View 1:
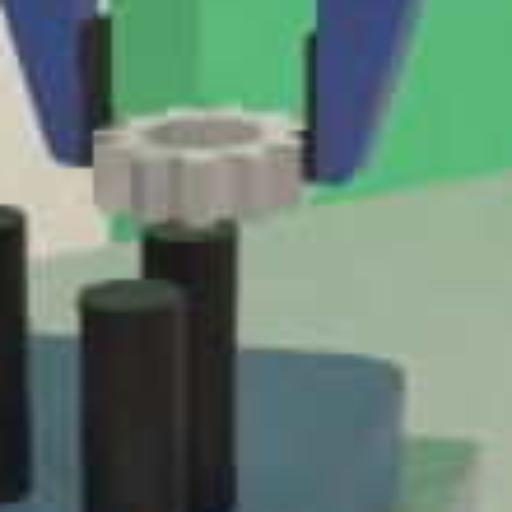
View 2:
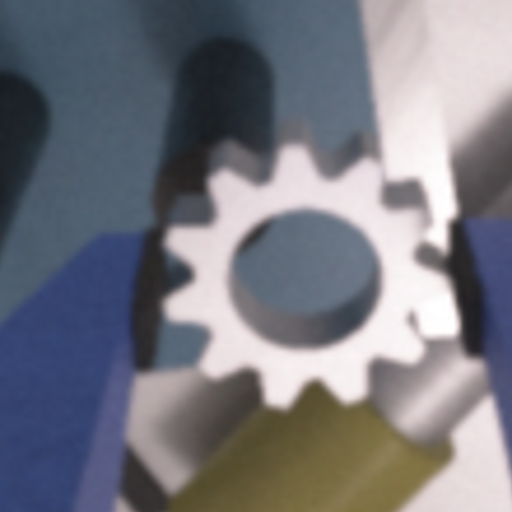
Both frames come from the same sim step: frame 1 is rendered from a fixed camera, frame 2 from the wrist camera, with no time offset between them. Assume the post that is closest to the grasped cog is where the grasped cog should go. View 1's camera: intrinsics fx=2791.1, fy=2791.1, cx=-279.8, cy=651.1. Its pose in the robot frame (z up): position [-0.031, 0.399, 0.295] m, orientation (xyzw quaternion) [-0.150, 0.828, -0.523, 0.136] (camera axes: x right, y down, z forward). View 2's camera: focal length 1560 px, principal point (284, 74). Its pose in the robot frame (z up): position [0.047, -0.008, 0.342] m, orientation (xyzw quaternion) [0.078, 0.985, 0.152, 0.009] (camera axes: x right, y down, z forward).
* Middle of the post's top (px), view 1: (130, 293)
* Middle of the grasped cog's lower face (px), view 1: (202, 196)
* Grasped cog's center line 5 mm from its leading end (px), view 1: (202, 157)
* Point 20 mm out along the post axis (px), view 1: (129, 144)
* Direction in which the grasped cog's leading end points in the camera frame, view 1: [0.07, 0.90, 0.42]
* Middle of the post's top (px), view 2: (213, 202)
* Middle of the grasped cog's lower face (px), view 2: (304, 246)
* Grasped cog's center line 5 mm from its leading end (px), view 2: (304, 266)
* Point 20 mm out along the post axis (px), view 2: (205, 278)
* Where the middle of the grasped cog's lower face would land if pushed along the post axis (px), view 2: (301, 195)
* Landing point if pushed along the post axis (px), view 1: (202, 299)

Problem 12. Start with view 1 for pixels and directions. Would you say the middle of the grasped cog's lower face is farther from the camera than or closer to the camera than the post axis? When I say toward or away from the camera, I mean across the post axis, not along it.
Closer

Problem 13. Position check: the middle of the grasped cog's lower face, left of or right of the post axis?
Right
